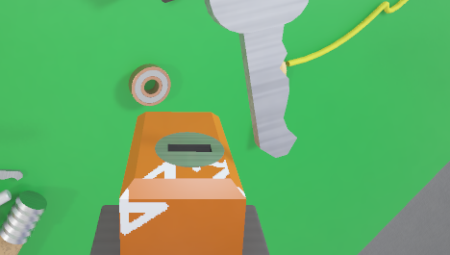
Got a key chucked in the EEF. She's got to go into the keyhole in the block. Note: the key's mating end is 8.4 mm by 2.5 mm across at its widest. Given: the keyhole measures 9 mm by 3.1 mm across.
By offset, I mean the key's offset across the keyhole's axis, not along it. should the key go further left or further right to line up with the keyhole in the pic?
further left
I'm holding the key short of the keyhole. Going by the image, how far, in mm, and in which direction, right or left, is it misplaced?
18.0 mm, right
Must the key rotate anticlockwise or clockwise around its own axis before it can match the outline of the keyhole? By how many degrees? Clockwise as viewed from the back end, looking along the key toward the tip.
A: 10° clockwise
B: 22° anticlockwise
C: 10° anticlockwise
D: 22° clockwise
A
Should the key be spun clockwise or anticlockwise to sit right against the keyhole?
clockwise
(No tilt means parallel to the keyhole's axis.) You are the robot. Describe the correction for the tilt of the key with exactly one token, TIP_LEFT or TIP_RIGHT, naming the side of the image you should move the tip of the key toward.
TIP_LEFT
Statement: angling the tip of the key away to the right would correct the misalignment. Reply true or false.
false
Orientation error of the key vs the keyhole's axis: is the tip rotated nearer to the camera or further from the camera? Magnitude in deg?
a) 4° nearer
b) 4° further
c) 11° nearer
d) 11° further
b
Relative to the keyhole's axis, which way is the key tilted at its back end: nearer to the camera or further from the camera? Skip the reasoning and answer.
nearer
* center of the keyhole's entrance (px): (189, 148)
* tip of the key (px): (278, 153)
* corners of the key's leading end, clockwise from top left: (270, 151), (281, 148), (287, 154), (275, 157)
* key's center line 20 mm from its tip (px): (266, 59)
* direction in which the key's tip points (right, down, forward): [0.19, 0.95, 0.26]
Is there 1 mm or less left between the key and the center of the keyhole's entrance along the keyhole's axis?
yes
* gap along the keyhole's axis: 0.04 cm
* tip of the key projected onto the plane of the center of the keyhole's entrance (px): (278, 154)
